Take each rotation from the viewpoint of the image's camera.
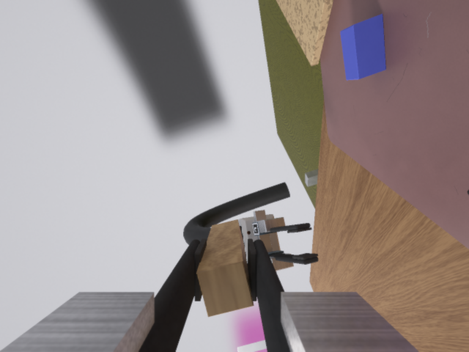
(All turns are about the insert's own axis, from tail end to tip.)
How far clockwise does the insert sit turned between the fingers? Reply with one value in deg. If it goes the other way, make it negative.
-14
